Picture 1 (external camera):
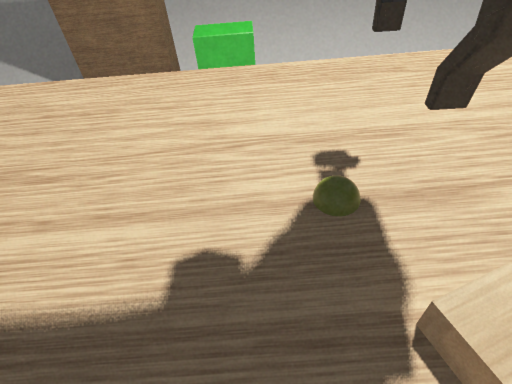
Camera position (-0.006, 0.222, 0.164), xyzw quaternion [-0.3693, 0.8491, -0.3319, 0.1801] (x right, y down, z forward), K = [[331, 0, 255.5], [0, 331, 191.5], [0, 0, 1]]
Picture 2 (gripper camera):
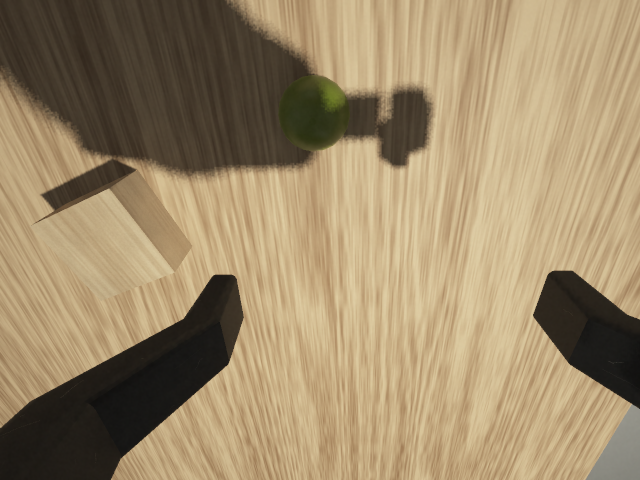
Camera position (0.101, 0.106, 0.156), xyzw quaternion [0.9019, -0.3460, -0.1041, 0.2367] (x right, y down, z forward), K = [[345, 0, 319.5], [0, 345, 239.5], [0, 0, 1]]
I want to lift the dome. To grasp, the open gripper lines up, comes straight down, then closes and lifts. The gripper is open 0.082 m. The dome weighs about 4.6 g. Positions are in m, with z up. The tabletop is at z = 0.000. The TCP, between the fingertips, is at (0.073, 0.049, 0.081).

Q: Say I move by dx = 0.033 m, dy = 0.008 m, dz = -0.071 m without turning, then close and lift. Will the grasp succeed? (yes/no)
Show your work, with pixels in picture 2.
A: Open fingertips: (314, 136) and (516, 130)
Their height above the table: 0.011 m
Way in: a finger hits the dome at (311, 118).
Answer: no

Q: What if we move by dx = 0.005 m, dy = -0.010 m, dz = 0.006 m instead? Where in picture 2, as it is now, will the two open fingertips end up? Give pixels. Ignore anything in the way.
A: (273, 325) and (586, 323)
